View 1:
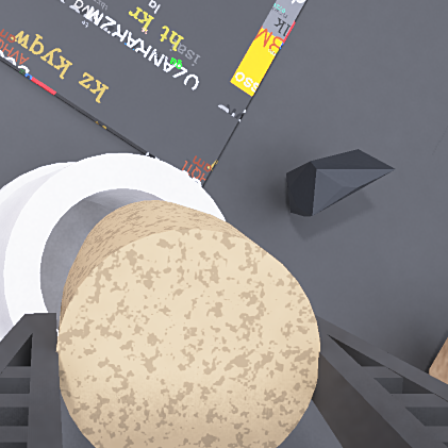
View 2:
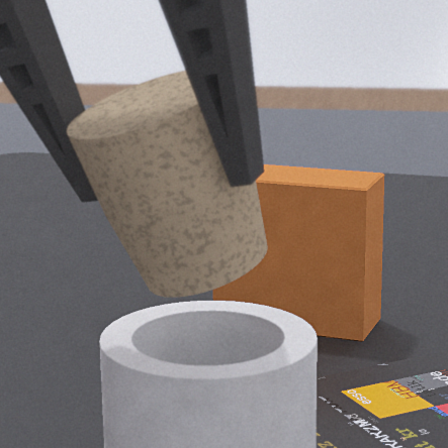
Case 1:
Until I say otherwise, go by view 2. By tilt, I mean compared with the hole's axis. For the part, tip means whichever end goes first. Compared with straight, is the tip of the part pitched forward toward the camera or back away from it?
The tip is pitched back away from the camera.
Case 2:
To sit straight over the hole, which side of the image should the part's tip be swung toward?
Left
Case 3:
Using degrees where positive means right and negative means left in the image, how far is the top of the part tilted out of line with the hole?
-17.9°
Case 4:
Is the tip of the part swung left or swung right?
It's swung right.
